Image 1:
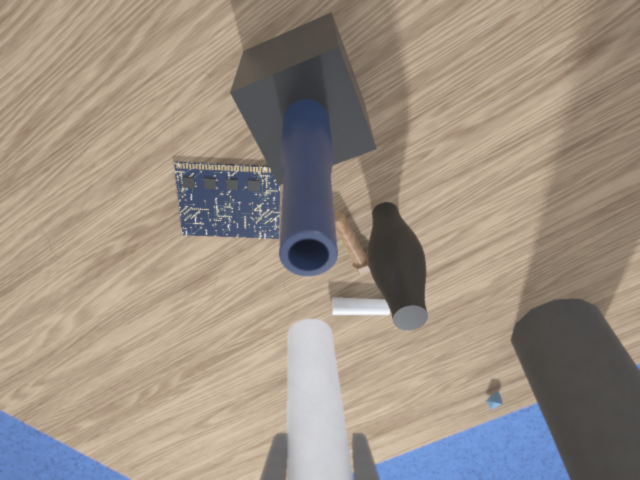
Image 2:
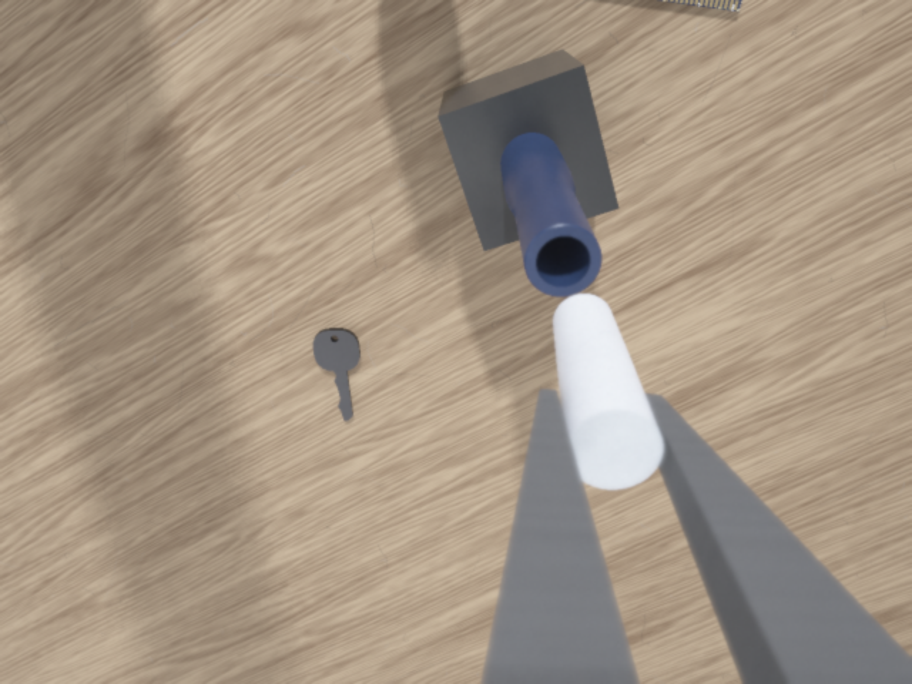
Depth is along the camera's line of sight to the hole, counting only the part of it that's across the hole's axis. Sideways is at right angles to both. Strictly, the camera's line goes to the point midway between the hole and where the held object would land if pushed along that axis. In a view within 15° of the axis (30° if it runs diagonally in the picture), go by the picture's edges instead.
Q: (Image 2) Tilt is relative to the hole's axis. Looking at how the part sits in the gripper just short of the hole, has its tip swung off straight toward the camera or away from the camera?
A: Its tip has swung 2° away from the camera.
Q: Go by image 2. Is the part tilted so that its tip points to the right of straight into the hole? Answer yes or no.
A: yes
